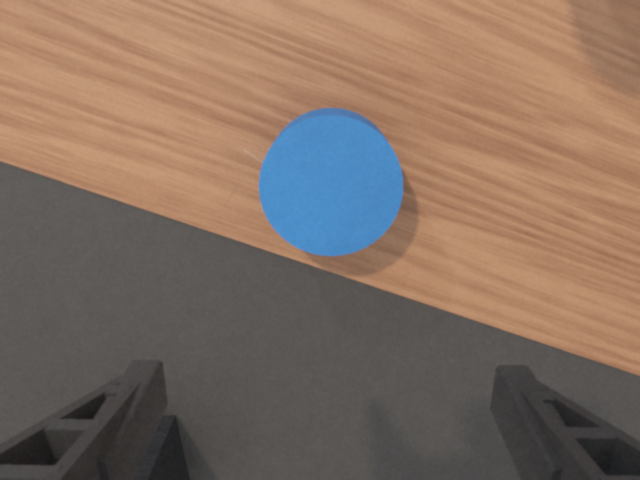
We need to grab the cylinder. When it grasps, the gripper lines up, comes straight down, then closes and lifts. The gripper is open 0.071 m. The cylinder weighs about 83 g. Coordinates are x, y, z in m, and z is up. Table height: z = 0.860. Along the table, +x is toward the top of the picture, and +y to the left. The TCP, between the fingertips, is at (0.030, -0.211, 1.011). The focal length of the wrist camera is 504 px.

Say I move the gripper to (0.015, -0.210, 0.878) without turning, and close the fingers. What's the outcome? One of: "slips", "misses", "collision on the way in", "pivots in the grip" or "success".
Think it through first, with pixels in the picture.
Open fingertips: (253, 237) and (402, 239)
Their height above the table: 0.018 m
Way in: clear.
The fingers overlap it by 0.012 m from their tips.
They meet a corner or a slope.
That's too steep for friction to hold.
Answer: slips
